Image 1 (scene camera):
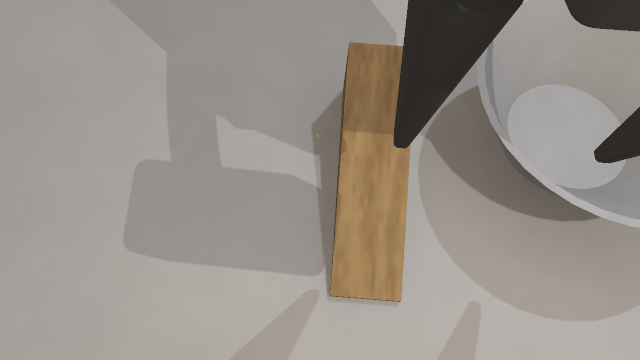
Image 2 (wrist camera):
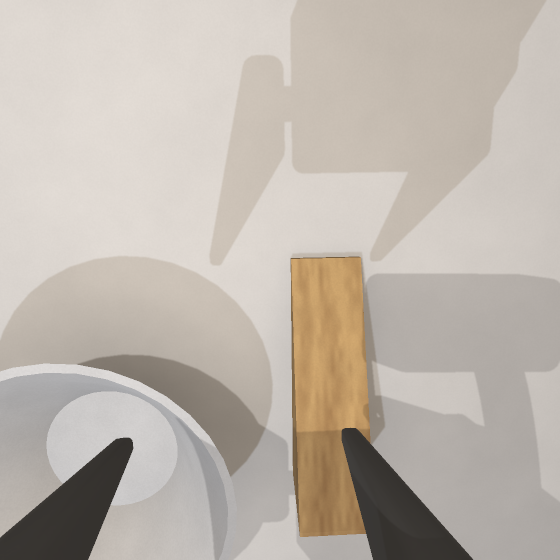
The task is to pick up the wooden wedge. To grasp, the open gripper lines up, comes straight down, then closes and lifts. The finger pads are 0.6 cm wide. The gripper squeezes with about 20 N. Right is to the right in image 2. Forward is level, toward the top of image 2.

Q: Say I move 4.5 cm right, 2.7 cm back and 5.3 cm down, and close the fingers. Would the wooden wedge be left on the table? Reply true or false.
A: false

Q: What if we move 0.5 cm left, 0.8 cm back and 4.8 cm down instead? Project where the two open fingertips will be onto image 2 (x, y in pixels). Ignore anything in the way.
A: (160, 391) and (307, 386)

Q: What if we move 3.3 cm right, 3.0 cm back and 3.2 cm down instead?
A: (245, 458) and (400, 451)

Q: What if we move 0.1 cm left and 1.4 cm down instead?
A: (144, 419) and (330, 411)

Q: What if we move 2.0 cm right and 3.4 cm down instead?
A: (213, 389) and (373, 383)

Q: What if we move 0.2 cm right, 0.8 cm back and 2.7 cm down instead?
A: (165, 416) and (332, 409)
